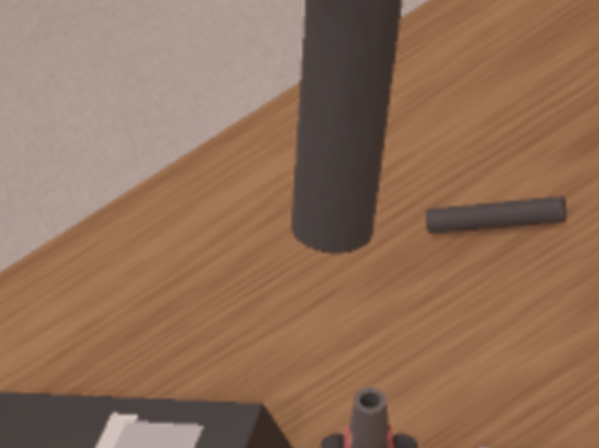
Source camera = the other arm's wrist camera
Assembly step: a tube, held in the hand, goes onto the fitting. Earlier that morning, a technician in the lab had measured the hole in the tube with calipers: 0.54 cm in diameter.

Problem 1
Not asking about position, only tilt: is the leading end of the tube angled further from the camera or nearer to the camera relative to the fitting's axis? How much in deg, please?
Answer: nearer, 10°

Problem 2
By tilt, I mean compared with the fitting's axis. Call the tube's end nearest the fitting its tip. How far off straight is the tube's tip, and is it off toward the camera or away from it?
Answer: 10°, toward the camera

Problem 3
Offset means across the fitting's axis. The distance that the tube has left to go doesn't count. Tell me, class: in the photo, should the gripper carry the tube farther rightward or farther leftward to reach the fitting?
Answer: It should carry it farther rightward.

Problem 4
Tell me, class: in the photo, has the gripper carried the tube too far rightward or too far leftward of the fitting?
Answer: It has carried it too far leftward.

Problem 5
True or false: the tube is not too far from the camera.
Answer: False

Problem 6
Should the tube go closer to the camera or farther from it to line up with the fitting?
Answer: Closer

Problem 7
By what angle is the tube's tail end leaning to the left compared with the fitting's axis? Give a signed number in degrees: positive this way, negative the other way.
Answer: -6

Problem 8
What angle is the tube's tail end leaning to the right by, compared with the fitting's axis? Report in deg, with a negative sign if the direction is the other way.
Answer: 6

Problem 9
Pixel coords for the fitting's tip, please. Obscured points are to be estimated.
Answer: (369, 400)

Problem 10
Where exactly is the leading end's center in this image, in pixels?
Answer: (331, 231)

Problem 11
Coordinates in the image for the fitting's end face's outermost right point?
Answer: (386, 400)

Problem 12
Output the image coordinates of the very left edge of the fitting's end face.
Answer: (353, 400)

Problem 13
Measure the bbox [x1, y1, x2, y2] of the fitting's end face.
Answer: [353, 387, 386, 413]

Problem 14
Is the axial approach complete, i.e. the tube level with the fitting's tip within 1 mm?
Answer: no

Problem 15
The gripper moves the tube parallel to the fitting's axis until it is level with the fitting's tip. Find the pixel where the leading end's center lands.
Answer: (333, 307)
